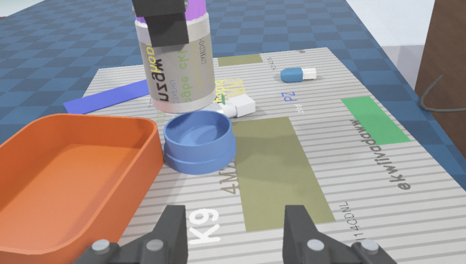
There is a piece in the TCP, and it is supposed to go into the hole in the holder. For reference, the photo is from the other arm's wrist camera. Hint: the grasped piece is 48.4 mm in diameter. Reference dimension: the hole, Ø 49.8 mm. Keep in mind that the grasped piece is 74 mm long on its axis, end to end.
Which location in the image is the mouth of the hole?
(197, 126)
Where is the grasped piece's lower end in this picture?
(184, 99)
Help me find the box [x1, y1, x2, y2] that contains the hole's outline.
[165, 111, 229, 144]
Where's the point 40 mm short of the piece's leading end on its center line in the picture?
(176, 47)
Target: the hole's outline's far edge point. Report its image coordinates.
(195, 111)
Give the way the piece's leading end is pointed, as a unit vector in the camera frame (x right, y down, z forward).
[0.06, 0.84, 0.54]
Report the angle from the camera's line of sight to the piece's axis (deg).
64°
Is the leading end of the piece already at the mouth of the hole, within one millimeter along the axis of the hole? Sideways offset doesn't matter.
No
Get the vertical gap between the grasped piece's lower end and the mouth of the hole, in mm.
22 mm
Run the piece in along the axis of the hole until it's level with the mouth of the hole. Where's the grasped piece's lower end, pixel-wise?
(188, 125)
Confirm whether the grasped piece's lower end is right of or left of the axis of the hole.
Left
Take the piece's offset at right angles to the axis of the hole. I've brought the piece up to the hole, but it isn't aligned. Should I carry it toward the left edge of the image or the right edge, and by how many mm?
The right edge, 7 mm
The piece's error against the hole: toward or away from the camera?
Away
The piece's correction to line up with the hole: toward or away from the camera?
Toward
